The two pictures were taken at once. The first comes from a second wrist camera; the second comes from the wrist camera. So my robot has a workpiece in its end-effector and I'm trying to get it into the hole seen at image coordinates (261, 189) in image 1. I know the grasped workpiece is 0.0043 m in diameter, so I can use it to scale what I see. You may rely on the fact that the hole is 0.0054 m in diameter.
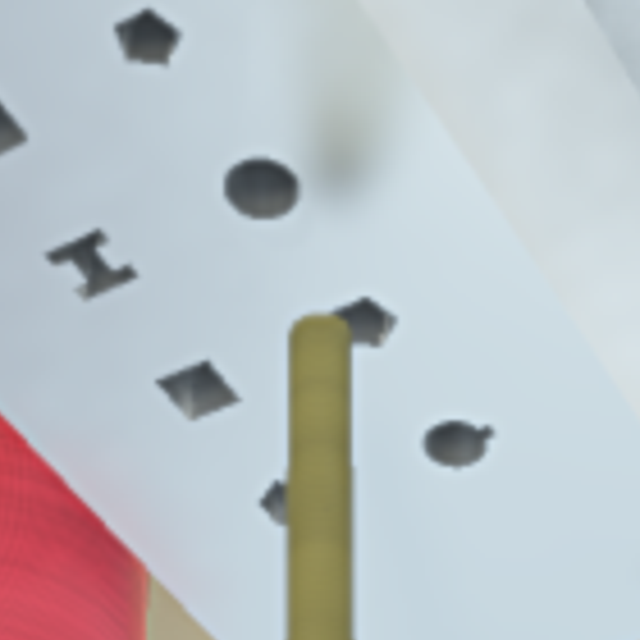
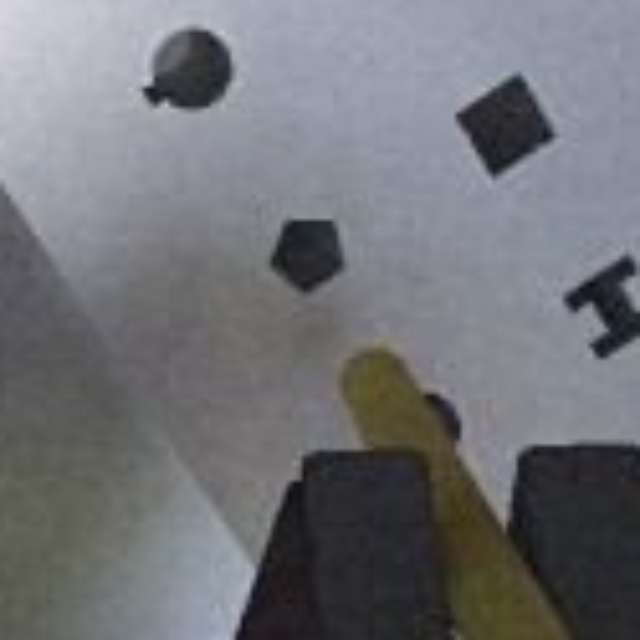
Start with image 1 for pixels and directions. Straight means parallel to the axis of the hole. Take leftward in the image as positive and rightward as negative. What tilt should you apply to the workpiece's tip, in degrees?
-4°
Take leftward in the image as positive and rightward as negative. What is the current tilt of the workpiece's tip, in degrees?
4°
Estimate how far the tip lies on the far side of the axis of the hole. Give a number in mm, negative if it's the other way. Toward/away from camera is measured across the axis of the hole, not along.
5
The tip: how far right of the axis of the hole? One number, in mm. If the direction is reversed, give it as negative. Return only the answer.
5
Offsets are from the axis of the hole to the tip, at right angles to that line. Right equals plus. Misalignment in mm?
5 mm
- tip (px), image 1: (320, 336)
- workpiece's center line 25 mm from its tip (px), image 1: (320, 609)
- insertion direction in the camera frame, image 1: [0.08, -0.77, 0.63]
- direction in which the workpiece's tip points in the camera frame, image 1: [0.00, -0.77, 0.64]
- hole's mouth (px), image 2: (419, 432)
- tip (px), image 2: (374, 382)
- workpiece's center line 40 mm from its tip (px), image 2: (474, 567)
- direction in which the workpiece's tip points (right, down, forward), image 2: [0.01, -0.28, 0.96]
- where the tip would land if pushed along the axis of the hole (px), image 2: (347, 353)
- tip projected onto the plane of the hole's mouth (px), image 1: (329, 252)
